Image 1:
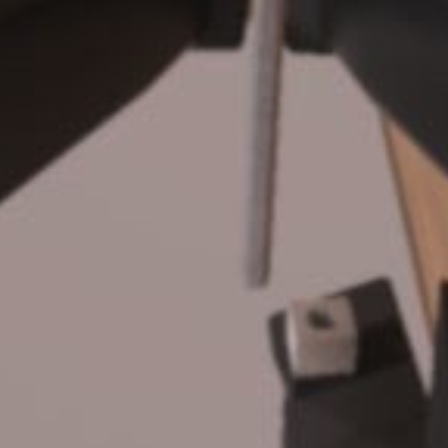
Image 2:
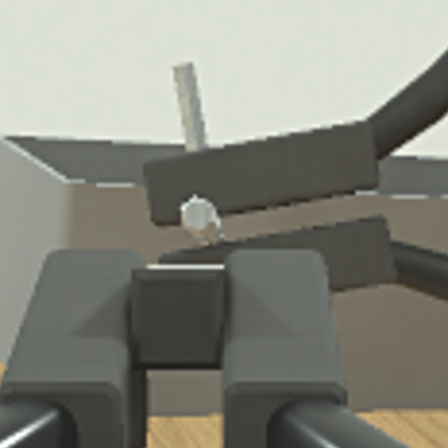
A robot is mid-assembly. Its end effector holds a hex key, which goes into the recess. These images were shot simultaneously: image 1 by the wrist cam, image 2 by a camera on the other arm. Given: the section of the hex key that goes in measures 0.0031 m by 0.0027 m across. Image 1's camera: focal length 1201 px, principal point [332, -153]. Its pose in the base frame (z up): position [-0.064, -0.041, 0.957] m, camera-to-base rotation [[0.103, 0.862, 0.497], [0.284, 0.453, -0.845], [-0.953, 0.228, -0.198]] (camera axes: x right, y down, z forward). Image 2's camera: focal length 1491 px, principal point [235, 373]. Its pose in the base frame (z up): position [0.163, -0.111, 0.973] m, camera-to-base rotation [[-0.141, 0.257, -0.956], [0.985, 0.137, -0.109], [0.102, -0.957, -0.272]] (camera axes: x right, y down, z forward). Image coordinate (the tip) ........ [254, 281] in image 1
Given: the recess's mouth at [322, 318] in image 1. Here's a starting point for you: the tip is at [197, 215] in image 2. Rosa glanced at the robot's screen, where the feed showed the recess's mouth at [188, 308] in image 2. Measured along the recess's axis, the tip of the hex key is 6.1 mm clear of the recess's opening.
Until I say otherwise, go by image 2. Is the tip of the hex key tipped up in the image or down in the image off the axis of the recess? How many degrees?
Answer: up, 1°
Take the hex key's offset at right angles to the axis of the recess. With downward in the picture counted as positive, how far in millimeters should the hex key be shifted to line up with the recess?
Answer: +7.7 mm
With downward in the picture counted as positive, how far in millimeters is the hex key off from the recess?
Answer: -7.7 mm
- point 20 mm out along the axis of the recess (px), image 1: [332, 163]
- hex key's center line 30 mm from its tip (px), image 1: [268, 32]
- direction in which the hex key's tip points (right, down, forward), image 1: [-0.07, 0.94, 0.35]
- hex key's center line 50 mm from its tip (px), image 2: [210, 231]
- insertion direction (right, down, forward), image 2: [0.00, 0.08, -1.00]
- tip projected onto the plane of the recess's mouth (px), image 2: [195, 212]
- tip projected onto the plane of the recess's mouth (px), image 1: [252, 327]
